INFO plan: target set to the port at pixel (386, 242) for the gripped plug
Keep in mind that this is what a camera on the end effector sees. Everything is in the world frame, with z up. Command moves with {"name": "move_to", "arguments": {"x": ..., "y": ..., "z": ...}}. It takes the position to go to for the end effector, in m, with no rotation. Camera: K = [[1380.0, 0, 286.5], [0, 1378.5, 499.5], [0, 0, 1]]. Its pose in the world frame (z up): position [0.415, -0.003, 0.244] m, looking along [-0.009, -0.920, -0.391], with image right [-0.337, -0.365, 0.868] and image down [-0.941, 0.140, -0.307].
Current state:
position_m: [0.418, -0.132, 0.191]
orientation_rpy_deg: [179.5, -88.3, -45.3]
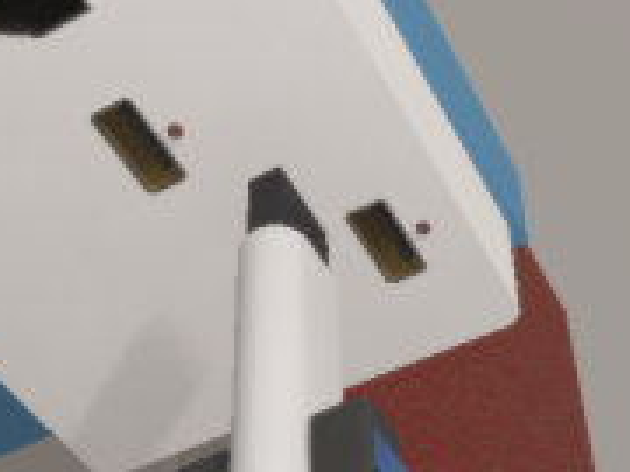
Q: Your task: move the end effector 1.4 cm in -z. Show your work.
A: Now at [0.418, -0.132, 0.191]
Move by [0.000, 0.000, -0.014]
x: 0.418 + 0.000 = 0.418
y: -0.132 + 0.000 = -0.132
z: 0.191 - 0.014 = 0.177
Final answer: {"name": "move_to", "arguments": {"x": 0.418, "y": -0.132, "z": 0.177}}
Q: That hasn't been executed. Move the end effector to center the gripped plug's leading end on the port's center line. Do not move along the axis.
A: {"name": "move_to", "arguments": {"x": 0.407, "y": -0.143, "z": 0.197}}
